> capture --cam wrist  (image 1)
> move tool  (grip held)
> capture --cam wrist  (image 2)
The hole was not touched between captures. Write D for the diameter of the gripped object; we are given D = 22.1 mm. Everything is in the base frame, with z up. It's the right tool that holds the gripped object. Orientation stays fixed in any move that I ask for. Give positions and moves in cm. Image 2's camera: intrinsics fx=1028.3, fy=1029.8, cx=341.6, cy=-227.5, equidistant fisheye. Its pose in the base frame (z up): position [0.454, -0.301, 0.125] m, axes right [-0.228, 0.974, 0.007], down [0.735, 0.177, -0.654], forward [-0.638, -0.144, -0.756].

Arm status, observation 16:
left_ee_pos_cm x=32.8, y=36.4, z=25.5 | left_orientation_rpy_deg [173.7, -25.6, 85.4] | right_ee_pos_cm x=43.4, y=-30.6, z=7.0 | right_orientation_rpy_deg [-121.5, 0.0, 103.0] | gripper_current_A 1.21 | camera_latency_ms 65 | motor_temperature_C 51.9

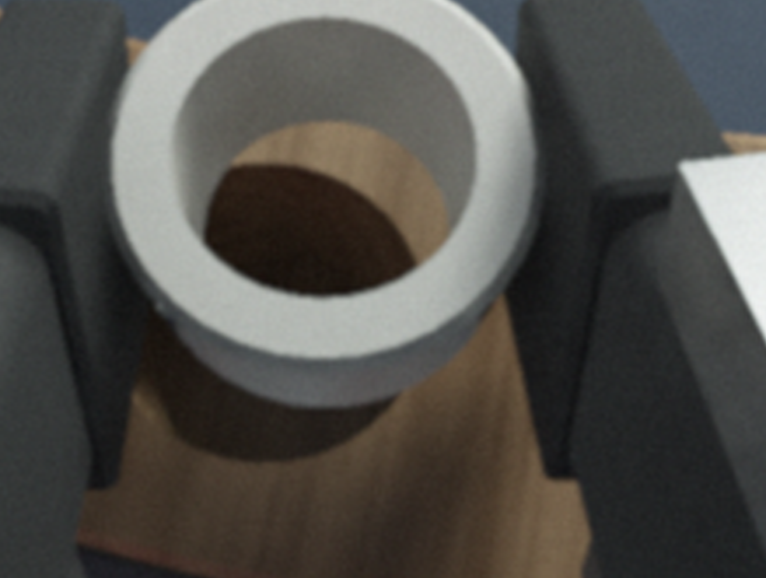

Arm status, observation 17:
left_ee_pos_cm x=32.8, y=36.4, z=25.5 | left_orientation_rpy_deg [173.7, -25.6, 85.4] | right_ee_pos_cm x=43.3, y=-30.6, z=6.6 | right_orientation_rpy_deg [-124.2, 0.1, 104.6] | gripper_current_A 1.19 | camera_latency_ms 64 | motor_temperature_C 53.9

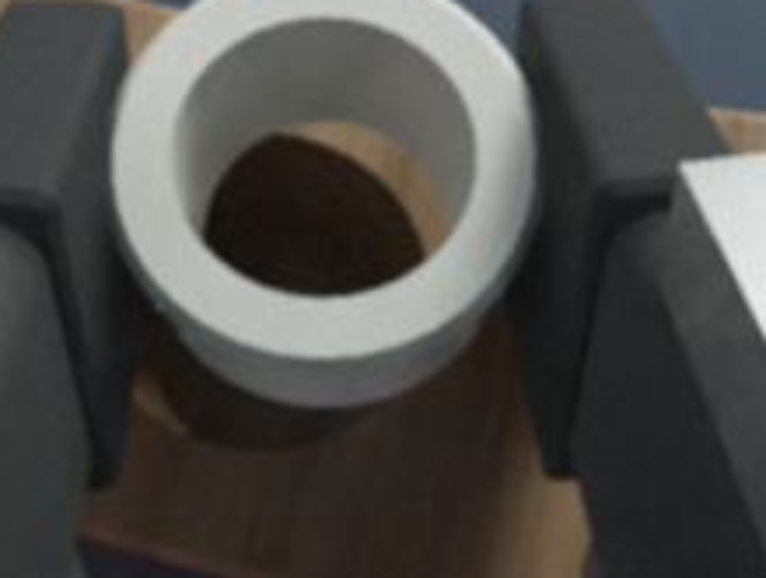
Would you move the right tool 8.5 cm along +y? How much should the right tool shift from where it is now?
x=0.0, y=8.5, z=0.0
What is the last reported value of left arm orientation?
[173.7, -25.6, 85.4]
